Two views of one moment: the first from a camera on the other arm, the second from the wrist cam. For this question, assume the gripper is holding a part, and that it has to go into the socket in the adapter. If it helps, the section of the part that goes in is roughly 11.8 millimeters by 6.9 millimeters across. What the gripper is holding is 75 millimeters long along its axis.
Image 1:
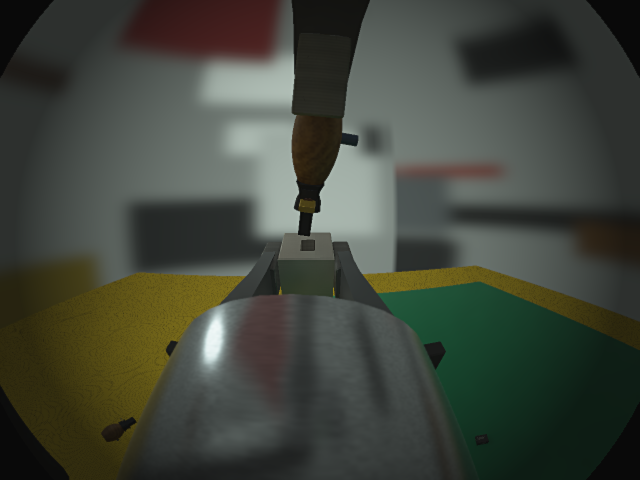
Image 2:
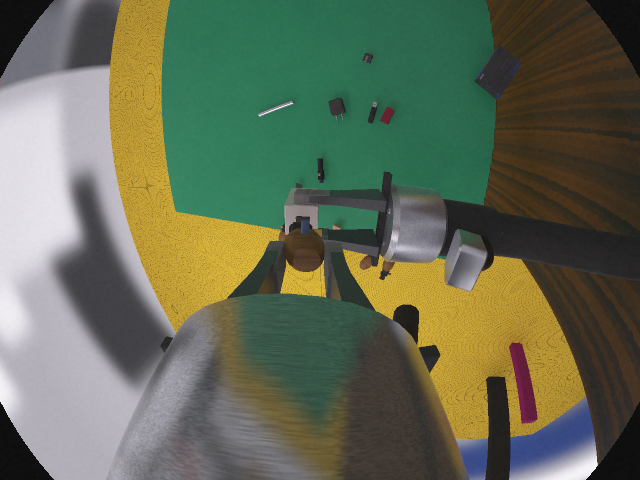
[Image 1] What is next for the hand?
Tilt the part's tail end 7.1° left and 7.5° away from the camera, pivoting on its tip. Twist it 2.3° counterclockwise, as seen from its tail end. Move the part 1.6 mm right and 2.6 mm towards the camera. Then slide it straight in.
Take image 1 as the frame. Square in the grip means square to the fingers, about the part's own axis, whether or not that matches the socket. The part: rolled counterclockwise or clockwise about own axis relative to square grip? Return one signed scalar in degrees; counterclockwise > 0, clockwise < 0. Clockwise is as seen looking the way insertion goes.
-1.9
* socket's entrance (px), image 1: (307, 245)
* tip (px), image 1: (304, 230)
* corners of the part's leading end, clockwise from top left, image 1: (300, 224), (310, 225), (309, 236), (298, 235)
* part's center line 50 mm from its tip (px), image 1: (315, 143)
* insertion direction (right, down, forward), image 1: [-0.01, 0.88, 0.48]
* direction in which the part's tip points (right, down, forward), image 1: [-0.14, 0.81, 0.57]
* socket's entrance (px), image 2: (302, 220)
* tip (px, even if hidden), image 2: (299, 225)
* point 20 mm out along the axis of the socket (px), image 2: (301, 229)
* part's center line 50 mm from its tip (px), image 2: (303, 246)
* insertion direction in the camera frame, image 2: [-0.02, -0.47, 0.88]
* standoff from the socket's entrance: 8.4 mm
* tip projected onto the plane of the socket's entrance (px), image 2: (300, 221)
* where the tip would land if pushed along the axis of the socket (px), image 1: (305, 243)
